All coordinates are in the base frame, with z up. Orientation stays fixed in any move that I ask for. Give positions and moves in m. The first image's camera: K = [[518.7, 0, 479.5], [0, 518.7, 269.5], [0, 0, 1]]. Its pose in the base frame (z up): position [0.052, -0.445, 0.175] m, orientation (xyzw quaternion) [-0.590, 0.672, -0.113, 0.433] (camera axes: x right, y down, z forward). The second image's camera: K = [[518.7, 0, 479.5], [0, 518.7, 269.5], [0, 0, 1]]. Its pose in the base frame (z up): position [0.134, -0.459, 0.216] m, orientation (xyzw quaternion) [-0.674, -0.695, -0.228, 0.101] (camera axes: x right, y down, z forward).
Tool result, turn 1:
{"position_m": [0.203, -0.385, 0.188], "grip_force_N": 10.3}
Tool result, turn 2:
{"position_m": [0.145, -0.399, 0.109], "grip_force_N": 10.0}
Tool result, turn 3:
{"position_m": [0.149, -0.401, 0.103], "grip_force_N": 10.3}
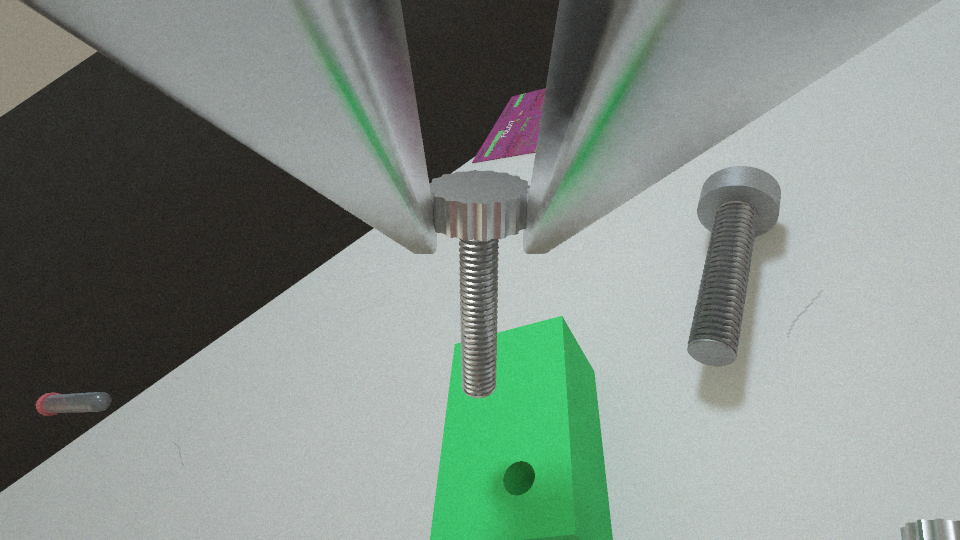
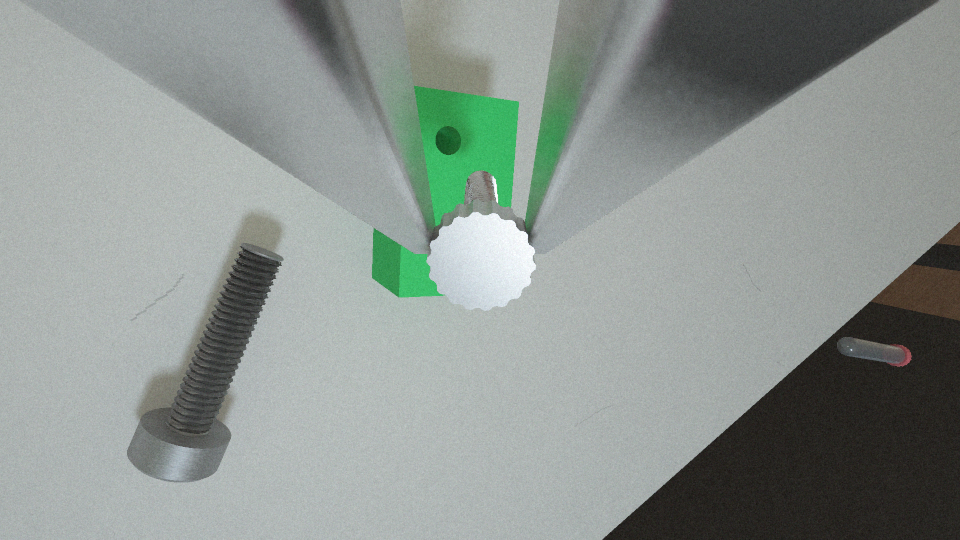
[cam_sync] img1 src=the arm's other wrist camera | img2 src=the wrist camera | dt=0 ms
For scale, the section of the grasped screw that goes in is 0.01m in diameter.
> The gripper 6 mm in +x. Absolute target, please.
[0.155, -0.401, 0.103]

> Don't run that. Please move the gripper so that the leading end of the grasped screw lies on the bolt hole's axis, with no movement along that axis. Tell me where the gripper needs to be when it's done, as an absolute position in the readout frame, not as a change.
[0.134, -0.402, 0.103]
